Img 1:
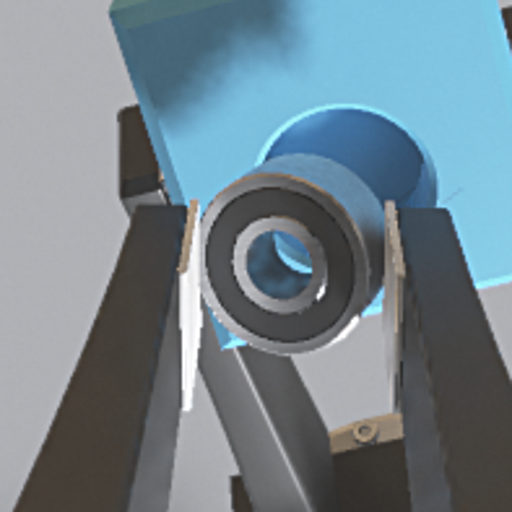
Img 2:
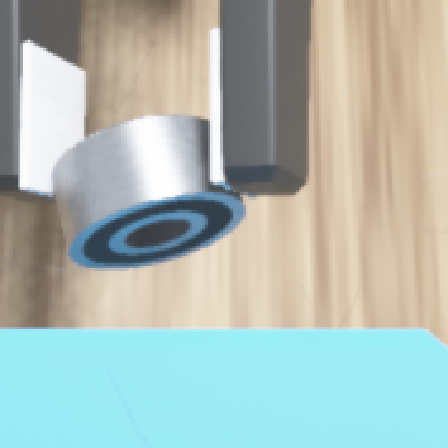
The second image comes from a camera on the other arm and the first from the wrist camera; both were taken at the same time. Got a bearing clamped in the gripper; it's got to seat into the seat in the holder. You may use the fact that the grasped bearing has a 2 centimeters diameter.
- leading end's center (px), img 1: [306, 240]
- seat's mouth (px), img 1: [344, 190]
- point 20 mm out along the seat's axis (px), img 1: [351, 273]
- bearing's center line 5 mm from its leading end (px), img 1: [291, 253]
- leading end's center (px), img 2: [158, 233]
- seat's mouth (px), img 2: [202, 329]
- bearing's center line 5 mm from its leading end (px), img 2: [147, 192]
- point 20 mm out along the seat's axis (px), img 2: [202, 147]
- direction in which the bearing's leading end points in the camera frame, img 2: [0.26, 0.88, -0.39]
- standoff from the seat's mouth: 1.0 cm
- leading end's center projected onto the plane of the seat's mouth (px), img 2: [157, 329]
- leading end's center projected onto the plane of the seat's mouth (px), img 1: [305, 199]
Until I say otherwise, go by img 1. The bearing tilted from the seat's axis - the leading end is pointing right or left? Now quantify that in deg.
right, 18°
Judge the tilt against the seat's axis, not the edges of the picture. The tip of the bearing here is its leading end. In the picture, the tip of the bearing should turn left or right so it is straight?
left
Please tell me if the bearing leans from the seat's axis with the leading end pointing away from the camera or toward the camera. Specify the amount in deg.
away, 12°
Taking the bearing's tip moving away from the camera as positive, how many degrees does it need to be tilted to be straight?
-12°
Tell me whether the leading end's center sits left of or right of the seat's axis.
left
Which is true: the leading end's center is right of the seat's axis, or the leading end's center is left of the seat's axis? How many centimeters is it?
left, 0.5 cm
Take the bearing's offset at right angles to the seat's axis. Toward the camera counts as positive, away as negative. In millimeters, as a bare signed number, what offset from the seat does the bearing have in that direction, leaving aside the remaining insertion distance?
-1
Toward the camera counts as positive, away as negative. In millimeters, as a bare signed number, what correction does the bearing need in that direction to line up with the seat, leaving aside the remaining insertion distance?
1
